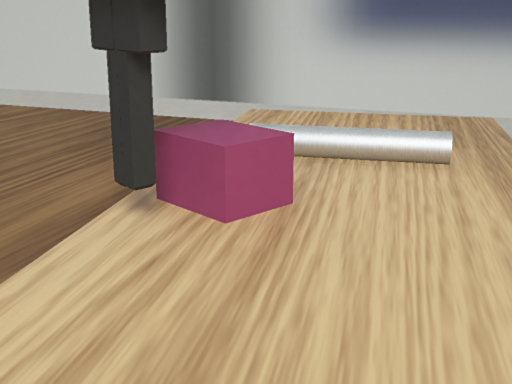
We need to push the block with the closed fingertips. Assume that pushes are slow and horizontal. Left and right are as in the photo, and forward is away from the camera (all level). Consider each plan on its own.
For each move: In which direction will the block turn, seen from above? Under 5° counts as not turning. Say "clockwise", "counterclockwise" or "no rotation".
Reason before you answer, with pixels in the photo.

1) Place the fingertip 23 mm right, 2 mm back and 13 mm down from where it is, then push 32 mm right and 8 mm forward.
Center of mass: (223, 166)
Path: (187, 215) to (256, 210)
Looking along the push, its line passes 34 mm right of the center of mass.
Pushing on the right turns it counterclockwise.
Answer: counterclockwise

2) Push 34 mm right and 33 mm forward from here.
Center of mass: (223, 166)
Path: (135, 186) to (214, 168)
The line of the push goes through the center of mass.
That leaves almost no lever to turn it.
Answer: no rotation

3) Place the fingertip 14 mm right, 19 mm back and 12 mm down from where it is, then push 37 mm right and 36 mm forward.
Center of mass: (223, 166)
Path: (160, 224) to (246, 200)
Looking along the push, its line passes 23 mm right of the center of mass.
Pushing on the right turns it counterclockwise.
Answer: counterclockwise

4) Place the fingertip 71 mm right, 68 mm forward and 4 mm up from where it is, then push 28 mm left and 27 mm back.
Center of mass: (223, 166)
Path: (284, 146) to (232, 157)
The line of the push goes through the center of mass.
That leaves almost no lever to turn it.
Answer: no rotation

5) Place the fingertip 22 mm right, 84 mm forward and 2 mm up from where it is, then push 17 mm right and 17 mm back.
Center of mass: (223, 166)
Path: (199, 142) to (226, 149)
Looking along the push, its line passes 21 mm left of the center of mass.
Pushing on the left turns it clockwise.
Answer: clockwise

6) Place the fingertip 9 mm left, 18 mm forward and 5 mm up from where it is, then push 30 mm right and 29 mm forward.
Center of mass: (223, 166)
Path: (122, 166) to (190, 153)
Looking along the push, its line passes 19 mm left of the center of mass.
Pushing on the left turns it clockwise.
Answer: clockwise
